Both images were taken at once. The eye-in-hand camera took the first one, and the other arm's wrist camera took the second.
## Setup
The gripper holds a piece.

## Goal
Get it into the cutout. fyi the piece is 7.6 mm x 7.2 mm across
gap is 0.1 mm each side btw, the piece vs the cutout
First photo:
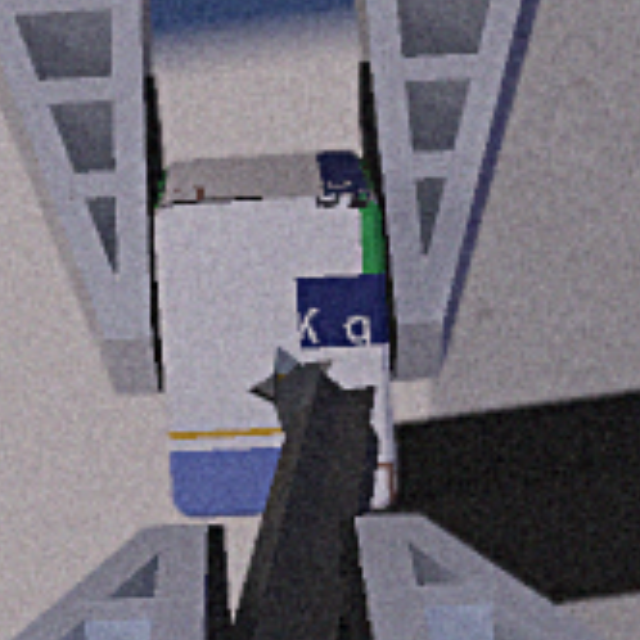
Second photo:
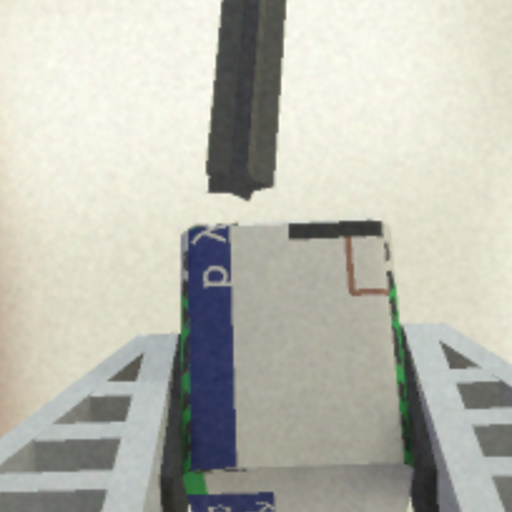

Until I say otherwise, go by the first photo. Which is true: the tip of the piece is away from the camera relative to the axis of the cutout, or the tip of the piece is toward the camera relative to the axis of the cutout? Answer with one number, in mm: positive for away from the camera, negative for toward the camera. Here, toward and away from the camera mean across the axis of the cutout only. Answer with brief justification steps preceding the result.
The first photo: tip at (338,414), cutout at (295,388)
The second photo: tip at (236,185), cutout at (272,292)
Let g be the gap along the axis, d the offset away from the first photo's camera, and s the offset to the right in the first photo
s ≈ 3.4 mm
In the first photo it looks 2.4 mm out along the axis: 0.27 g + 0.96 d - 0.03 s = 2.4
In the second photo it looks 11.4 mm out along the axis: 0.91 g - 0.41 d + 0.02 s = 11.4
Solving: g = 12.1 mm, d = -0.8 mm
Final answer: -0.8
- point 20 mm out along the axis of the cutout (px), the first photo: (302,457)
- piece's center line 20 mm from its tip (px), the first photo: (323,490)
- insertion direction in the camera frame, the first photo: [0.07, -0.13, 0.99]
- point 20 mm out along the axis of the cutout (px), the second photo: (265,123)
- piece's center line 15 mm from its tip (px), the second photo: (246,65)
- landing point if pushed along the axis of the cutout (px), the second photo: (240,289)
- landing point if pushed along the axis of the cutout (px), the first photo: (332,375)
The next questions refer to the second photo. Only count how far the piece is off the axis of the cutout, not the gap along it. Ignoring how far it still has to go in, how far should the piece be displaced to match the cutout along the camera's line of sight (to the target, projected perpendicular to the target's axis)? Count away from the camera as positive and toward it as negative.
+0.9 mm
